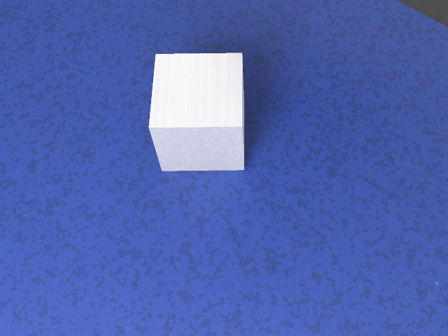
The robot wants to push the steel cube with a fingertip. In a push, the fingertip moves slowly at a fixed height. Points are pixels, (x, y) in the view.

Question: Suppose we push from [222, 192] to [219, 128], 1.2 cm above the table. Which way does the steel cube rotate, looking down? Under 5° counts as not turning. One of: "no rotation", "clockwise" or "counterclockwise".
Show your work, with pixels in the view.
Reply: In the view, it goes mostly up.
The center of mass is at [201, 113]. Projected to the push's height, it's at [202, 124].
The push's line passes right of the center of mass.
Pushing up, right of the center of mass, turns it counterclockwise.
Answer: counterclockwise
